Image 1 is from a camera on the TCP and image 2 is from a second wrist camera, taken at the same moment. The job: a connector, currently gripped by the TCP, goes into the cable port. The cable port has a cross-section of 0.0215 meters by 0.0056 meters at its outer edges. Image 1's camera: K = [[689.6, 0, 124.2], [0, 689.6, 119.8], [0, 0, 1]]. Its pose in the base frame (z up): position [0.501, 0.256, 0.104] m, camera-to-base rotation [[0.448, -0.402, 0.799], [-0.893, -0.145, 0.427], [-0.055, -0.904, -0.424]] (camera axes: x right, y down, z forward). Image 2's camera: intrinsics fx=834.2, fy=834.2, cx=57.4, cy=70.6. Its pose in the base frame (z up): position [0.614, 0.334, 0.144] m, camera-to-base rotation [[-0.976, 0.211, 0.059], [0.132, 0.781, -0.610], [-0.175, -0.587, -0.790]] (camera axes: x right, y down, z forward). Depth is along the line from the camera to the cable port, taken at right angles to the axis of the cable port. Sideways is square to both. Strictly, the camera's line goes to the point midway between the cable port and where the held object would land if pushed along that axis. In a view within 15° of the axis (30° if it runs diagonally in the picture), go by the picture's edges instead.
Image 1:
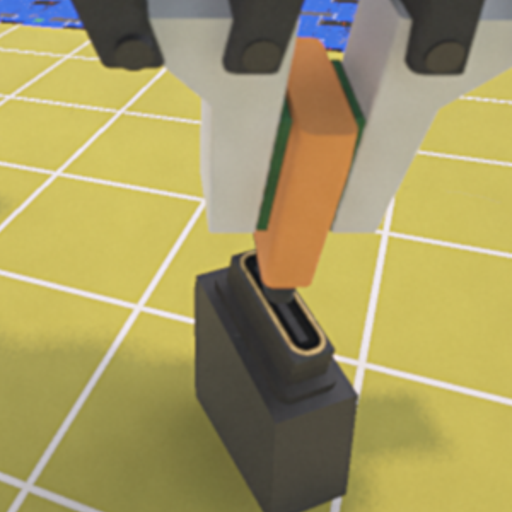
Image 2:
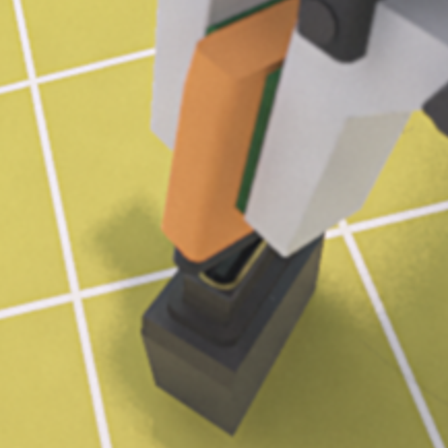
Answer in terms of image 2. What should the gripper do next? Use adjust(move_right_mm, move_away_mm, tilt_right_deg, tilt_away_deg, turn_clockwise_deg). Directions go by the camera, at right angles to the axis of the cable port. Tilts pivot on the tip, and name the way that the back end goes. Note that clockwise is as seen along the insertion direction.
adjust(1.9, 5.5, -2, -1, -19)
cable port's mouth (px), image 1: (280, 299)
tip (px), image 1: (269, 254)
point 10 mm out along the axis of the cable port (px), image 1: (291, 263)
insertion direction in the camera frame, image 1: [-0.03, 0.77, 0.64]
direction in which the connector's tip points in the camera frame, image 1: [-0.02, 0.75, 0.66]
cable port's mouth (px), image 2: (245, 234)
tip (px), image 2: (232, 236)
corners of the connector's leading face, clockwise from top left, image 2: (166, 257), (271, 196), (294, 217), (189, 281)
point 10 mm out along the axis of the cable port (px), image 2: (254, 192)
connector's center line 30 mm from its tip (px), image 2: (269, 85)
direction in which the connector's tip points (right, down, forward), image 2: [-0.02, 0.75, 0.66]
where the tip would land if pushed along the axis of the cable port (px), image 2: (227, 259)
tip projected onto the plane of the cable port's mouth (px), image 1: (264, 273)
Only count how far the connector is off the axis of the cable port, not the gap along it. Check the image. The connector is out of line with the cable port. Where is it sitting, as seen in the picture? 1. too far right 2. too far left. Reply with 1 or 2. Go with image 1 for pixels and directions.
2
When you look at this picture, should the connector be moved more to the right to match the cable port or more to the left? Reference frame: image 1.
right
